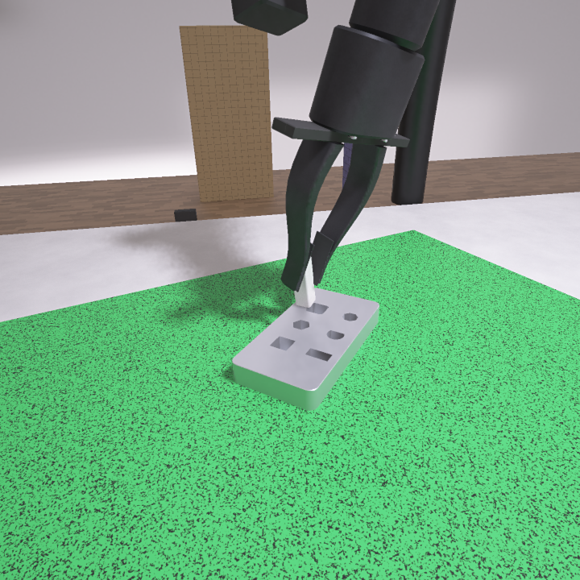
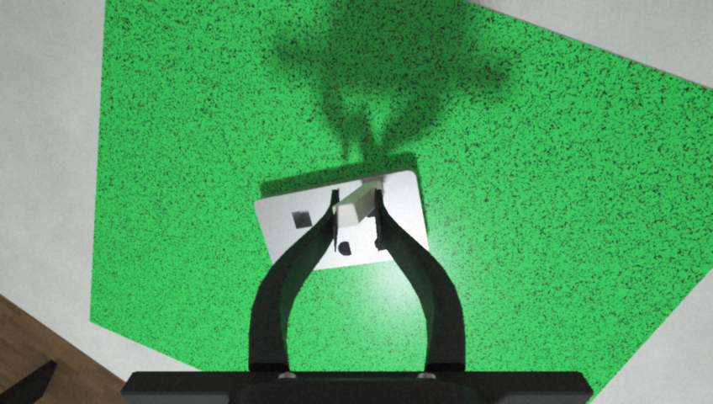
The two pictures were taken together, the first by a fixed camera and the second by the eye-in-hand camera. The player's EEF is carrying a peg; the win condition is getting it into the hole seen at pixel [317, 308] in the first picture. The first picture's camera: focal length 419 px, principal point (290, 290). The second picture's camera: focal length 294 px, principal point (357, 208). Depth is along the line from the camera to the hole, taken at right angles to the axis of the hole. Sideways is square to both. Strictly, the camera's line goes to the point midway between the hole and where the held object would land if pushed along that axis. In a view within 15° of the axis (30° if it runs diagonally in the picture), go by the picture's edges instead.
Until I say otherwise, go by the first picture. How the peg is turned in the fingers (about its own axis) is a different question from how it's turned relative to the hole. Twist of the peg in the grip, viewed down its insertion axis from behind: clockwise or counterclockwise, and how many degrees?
Counterclockwise 16°
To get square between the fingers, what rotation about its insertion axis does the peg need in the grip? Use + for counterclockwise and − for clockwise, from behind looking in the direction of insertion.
-16°
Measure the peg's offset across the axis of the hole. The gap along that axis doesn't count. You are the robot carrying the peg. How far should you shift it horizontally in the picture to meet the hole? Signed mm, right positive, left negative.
+9 mm
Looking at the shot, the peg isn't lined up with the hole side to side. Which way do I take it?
Right
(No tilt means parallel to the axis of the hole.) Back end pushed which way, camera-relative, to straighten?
Away from the camera.
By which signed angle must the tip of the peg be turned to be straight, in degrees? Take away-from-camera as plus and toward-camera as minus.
-10°
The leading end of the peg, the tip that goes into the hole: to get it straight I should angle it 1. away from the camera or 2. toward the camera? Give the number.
2
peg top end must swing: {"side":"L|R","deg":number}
{"side":"R","deg":5}
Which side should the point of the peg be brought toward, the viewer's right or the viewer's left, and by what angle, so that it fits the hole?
The viewer's left, 5°
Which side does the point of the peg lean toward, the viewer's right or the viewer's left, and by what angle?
The viewer's right, 5°
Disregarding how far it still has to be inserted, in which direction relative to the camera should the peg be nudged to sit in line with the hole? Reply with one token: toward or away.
toward
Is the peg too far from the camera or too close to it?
Too far from the camera, by 7 mm.
